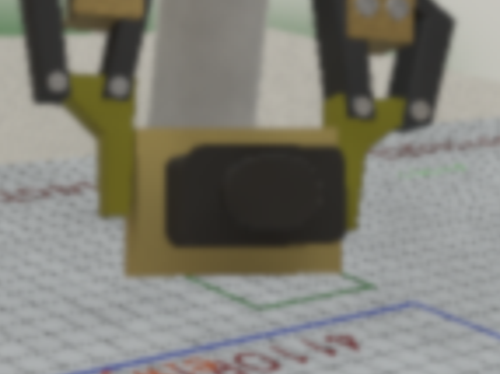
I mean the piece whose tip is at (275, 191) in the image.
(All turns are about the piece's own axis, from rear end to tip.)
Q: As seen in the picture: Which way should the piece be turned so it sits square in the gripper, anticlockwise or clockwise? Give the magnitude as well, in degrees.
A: 4.2° clockwise

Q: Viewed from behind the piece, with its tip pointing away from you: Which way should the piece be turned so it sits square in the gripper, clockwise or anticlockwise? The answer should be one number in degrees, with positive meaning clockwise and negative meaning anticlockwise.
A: -4.2
